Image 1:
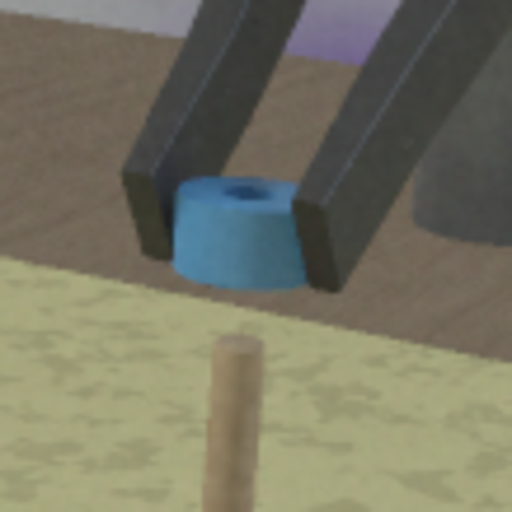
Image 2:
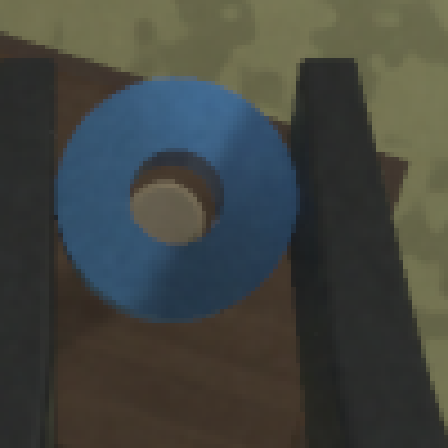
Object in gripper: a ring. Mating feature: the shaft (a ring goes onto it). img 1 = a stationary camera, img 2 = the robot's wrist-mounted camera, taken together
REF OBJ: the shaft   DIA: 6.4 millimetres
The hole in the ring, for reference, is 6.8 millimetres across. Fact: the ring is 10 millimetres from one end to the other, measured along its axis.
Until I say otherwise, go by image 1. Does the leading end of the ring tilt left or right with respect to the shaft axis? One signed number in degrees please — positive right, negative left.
0
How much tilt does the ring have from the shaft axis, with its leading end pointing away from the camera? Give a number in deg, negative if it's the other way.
0
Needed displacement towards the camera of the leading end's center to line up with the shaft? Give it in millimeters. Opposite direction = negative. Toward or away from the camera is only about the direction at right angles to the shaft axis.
0
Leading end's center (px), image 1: (245, 271)
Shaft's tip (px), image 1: (240, 339)
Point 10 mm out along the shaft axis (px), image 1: (246, 260)
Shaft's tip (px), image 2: (164, 219)
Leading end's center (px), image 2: (170, 209)
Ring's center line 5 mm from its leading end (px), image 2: (173, 203)
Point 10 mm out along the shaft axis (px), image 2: (170, 207)
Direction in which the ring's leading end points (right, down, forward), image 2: [0.00, 0.13, 0.99]
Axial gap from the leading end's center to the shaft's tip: 9 mm
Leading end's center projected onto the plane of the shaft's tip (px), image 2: (164, 220)
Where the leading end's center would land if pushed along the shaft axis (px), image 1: (240, 339)
